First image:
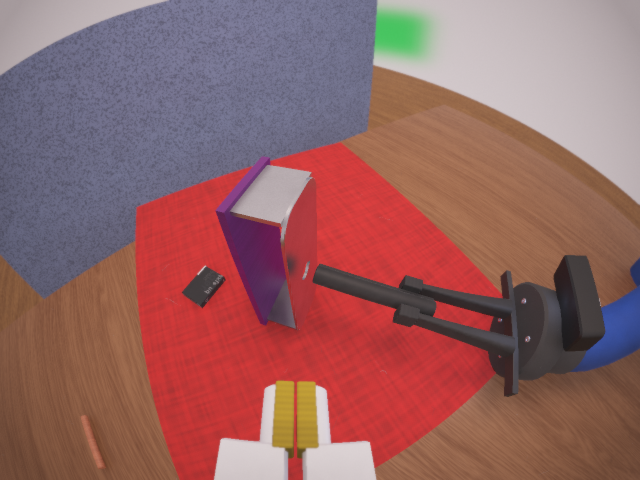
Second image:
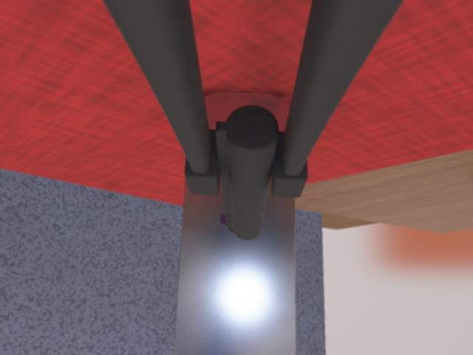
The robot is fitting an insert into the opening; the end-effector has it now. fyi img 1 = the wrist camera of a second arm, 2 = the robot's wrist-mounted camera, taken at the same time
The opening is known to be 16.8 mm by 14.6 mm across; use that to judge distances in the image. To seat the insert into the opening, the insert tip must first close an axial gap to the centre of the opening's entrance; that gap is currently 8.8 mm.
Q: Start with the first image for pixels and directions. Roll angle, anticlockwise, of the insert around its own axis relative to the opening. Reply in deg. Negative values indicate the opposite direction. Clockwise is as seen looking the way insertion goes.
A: 0

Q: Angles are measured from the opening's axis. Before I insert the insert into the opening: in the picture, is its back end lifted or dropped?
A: Dropped

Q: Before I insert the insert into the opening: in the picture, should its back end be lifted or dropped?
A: Lifted

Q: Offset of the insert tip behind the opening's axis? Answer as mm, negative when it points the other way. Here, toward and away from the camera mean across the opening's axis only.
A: -5.6

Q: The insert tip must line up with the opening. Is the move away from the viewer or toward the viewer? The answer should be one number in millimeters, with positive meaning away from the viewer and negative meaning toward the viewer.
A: 5.6

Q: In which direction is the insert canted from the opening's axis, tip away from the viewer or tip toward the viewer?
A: toward

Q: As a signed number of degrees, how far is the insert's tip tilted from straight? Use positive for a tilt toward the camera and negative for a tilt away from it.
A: +5°
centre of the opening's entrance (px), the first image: [305, 270]
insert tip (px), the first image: [315, 273]
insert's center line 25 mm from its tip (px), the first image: [348, 284]
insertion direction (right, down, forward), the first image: [-0.95, -0.22, 0.22]
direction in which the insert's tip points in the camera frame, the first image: [-0.94, -0.30, 0.14]
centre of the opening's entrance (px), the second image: [240, 219]
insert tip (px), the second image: [247, 225]
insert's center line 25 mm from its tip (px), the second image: [247, 209]
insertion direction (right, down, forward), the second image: [0.02, 0.28, 0.96]
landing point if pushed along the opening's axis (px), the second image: [246, 229]
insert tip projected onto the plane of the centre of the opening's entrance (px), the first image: [303, 270]

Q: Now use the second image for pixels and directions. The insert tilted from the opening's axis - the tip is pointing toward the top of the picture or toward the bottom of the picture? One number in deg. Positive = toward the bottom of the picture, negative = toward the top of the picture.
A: 6
